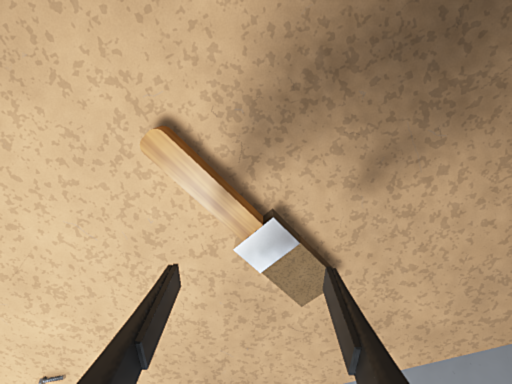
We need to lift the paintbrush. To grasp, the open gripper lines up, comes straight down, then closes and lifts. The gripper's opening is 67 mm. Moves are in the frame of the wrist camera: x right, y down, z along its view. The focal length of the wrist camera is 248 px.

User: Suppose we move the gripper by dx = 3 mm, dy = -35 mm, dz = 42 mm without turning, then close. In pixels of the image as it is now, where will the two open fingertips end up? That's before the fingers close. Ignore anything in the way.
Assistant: (205, 197) and (310, 199)

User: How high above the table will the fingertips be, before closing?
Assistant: 6 mm

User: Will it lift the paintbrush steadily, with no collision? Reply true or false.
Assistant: false

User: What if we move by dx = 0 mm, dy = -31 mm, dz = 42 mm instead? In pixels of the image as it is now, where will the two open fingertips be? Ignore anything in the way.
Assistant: (200, 204) and (305, 206)

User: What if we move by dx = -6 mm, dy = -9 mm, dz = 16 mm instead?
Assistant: (178, 247) and (304, 250)

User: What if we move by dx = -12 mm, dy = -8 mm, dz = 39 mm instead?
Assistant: (179, 241) and (287, 243)

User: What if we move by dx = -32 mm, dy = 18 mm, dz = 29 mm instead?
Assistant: (140, 289) and (255, 291)

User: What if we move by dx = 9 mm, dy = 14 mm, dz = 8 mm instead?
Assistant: (203, 298) and (337, 301)

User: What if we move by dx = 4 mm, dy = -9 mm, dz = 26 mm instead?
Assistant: (201, 243) and (318, 245)

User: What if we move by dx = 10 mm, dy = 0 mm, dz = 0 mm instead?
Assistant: (201, 274) and (344, 277)
